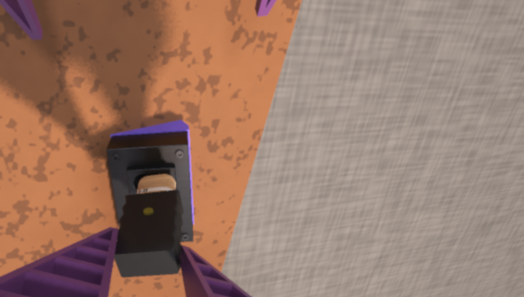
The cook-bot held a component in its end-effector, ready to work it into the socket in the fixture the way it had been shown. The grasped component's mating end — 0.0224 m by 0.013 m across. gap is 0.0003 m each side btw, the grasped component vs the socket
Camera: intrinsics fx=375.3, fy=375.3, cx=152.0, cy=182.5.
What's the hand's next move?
Swing the component's tail end 7° nearer to the camera, pivoting on its leading end. Roll it 6° clockwise, as seen from its tail end. Shift the component 3.2 mm to the left and 5.7 mm further from the camera. Then slide it straight in.
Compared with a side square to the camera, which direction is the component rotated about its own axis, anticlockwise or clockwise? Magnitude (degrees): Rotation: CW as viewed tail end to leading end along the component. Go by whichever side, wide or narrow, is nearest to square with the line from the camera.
Anticlockwise, 17°
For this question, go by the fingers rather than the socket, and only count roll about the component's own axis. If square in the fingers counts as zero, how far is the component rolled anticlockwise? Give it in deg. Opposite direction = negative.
26
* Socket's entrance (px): (151, 183)
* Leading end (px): (157, 183)
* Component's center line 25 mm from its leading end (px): (153, 210)
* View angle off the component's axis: 36°
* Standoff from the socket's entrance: 8.6 mm
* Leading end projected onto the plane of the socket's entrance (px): (158, 176)
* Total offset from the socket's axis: 6.5 mm
